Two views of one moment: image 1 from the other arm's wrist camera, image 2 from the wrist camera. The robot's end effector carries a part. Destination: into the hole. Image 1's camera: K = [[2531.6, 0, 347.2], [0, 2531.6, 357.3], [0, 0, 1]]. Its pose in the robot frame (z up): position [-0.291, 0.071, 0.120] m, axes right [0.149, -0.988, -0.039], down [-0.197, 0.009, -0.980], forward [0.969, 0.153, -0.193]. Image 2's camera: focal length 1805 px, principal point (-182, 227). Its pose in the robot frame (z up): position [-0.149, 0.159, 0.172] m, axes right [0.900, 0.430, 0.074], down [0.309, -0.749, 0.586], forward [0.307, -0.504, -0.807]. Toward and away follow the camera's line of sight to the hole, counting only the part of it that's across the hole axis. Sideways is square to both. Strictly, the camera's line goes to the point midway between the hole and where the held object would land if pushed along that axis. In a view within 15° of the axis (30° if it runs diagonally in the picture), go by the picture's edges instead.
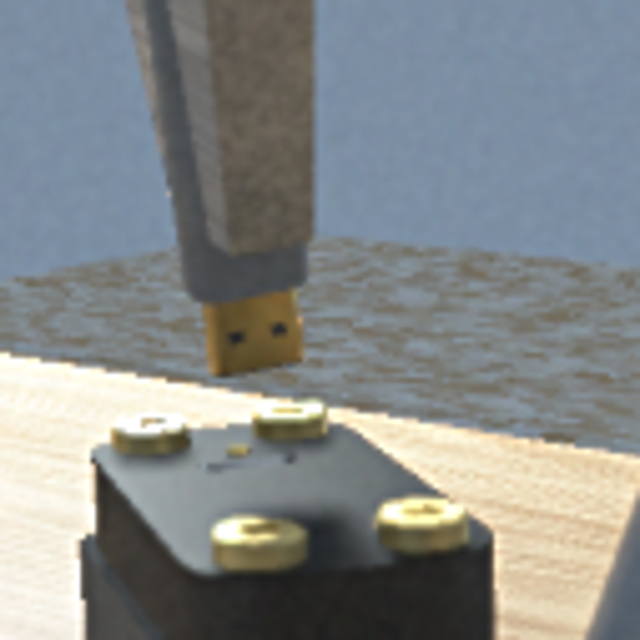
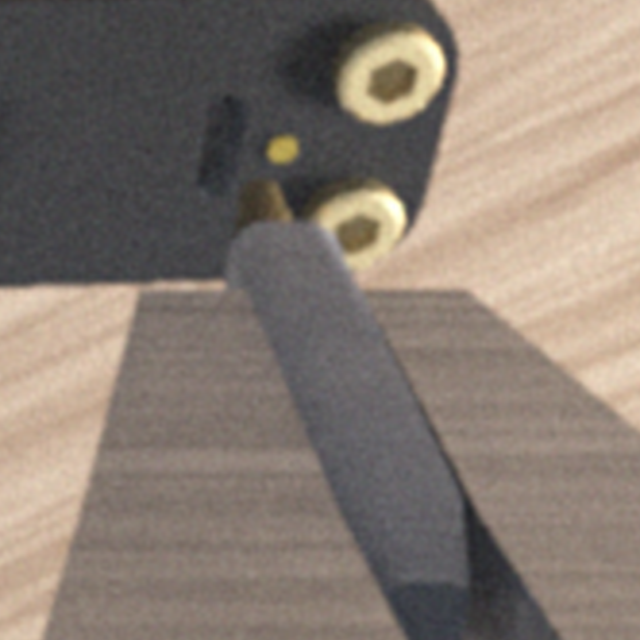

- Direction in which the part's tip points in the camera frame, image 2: [0.00, -0.50, 0.87]
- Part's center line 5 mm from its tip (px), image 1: (251, 311)
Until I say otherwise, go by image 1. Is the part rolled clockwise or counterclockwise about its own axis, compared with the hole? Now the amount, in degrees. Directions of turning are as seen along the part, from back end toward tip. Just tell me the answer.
Counterclockwise, 1°
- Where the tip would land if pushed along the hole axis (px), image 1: (263, 461)
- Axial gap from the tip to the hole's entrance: 8.1 mm
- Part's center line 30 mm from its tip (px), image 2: (373, 524)
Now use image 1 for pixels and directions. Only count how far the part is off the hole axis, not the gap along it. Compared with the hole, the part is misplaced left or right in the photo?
Right
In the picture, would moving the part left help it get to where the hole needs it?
Yes
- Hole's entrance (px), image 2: (222, 148)
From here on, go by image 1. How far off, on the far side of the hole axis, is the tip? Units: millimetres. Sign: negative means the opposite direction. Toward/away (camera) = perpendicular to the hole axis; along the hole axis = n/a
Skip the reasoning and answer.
0.4
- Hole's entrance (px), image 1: (249, 463)
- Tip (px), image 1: (258, 367)
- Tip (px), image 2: (252, 231)
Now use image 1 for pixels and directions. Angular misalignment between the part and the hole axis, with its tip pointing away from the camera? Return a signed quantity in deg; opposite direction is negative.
6
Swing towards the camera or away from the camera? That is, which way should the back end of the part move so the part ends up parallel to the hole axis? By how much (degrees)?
Away, 6°
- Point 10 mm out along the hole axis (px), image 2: (261, 233)
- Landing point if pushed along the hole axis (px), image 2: (221, 163)
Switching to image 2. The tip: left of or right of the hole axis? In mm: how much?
Left, 0.5 mm
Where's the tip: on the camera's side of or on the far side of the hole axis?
Far side
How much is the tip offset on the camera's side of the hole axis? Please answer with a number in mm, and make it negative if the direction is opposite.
-1.1
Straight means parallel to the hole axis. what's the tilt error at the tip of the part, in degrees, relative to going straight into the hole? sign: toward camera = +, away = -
-7°
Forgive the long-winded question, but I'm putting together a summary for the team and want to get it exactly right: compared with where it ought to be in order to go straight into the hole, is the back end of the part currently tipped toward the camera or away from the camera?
Toward
